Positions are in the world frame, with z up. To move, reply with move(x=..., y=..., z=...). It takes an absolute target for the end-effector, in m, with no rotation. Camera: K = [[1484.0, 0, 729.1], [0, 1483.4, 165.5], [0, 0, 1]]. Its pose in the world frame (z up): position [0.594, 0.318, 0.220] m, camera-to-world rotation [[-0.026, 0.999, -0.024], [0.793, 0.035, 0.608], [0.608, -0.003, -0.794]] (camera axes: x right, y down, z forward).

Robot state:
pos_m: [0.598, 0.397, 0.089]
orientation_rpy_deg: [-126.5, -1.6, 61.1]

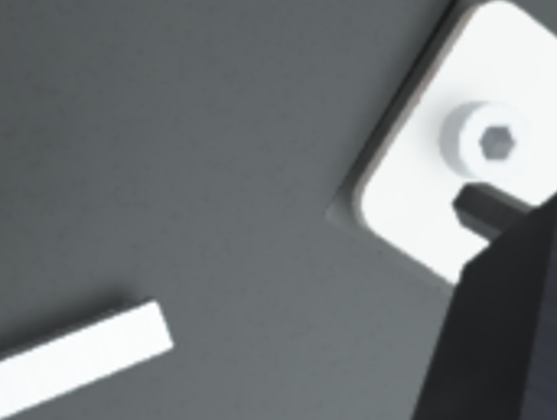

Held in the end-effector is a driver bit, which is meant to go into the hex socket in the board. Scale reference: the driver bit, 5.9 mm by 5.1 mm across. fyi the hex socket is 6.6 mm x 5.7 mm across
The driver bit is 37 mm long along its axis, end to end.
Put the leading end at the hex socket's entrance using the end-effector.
move(x=0.589, y=0.430, z=0.034)
